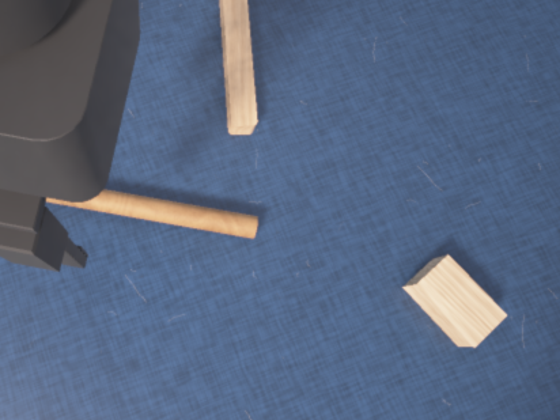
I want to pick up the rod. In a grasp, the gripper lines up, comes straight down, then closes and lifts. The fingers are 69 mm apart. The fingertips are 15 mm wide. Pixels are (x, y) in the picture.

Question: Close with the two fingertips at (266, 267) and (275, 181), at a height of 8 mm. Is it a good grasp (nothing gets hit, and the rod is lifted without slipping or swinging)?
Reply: No
